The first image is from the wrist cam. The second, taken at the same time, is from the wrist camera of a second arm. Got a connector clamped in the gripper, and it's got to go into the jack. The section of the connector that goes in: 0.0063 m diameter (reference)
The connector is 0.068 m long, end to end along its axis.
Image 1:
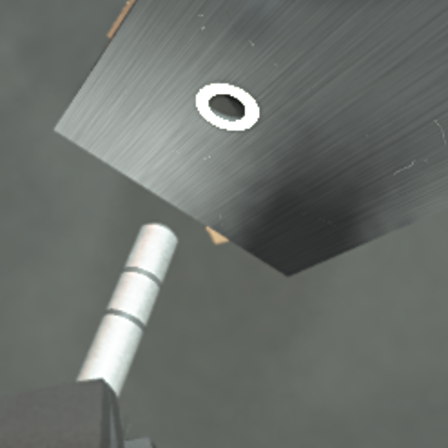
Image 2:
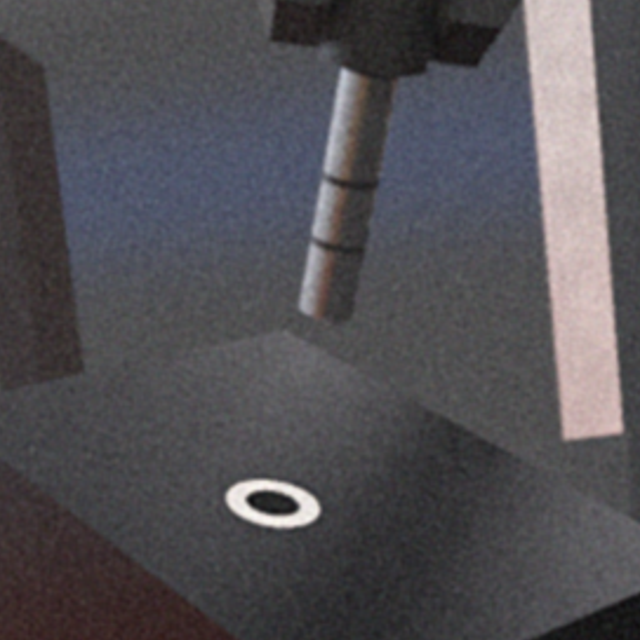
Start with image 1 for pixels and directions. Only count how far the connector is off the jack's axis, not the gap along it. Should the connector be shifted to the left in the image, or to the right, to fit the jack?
It should be shifted to the right.
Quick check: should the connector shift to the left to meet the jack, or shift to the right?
It should shift to the right.
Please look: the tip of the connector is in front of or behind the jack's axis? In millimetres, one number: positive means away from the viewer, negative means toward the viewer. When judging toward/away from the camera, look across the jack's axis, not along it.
3.8
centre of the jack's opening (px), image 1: (226, 107)
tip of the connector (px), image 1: (160, 231)
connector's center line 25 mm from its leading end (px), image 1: (103, 372)
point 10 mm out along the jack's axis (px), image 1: (209, 147)
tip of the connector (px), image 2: (325, 318)
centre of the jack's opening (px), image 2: (272, 503)
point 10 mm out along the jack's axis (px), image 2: (284, 432)
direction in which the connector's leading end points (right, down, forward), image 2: [-0.14, 0.91, 0.39]
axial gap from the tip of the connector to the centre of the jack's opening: 27.0 mm
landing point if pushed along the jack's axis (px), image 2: (290, 519)
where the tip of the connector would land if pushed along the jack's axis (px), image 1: (211, 116)
